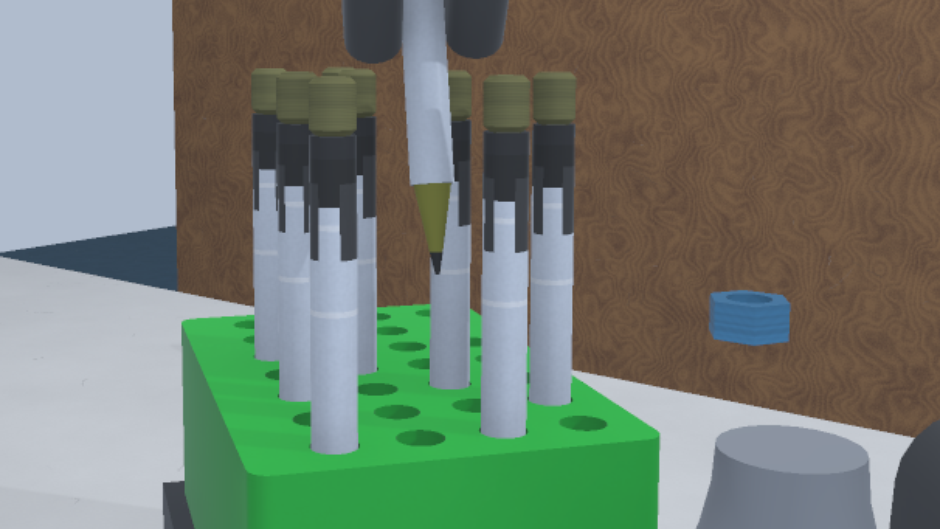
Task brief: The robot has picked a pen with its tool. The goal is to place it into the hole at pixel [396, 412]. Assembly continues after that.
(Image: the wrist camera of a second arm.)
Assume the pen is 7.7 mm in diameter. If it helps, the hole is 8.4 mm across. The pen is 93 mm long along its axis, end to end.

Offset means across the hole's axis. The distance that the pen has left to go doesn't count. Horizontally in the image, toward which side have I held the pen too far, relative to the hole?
The right.

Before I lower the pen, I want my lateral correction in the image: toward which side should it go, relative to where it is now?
The left.

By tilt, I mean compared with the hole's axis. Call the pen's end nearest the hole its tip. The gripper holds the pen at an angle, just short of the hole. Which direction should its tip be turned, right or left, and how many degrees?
Left, 3 degrees

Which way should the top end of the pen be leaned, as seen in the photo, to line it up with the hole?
Right

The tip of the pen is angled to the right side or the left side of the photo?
It is angled to the right side.

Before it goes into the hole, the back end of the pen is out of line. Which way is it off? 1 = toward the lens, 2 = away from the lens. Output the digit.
2

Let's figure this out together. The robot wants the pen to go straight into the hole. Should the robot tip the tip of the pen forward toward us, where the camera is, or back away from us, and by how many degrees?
Back away from us, 10 degrees.

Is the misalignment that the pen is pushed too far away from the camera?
No

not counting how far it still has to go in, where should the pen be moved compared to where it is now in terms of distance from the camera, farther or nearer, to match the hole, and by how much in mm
farther, 5 mm

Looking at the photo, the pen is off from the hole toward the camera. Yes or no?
Yes
